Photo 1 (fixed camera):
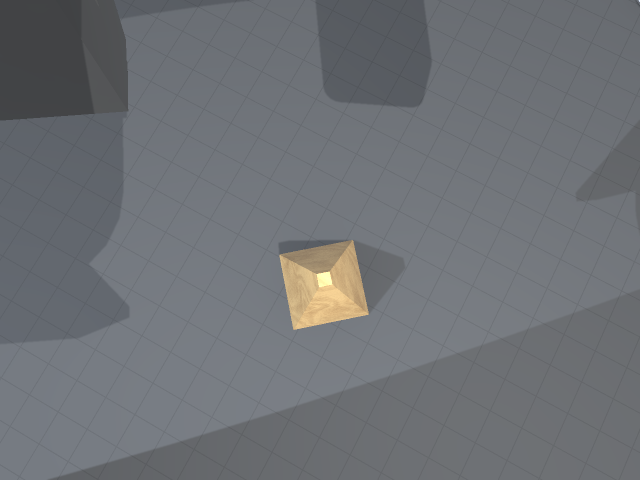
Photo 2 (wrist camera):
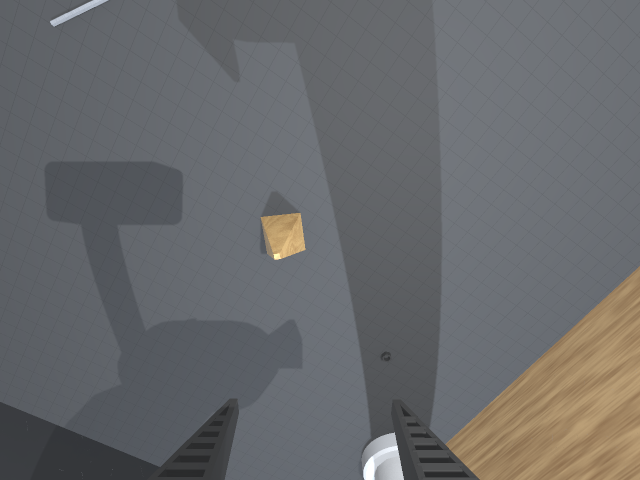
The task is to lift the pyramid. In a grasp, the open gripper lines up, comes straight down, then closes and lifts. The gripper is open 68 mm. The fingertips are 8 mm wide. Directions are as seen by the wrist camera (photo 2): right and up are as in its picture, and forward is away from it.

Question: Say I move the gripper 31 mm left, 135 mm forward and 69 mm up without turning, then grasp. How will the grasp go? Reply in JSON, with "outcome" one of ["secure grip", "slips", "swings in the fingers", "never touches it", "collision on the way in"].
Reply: {"outcome": "secure grip"}
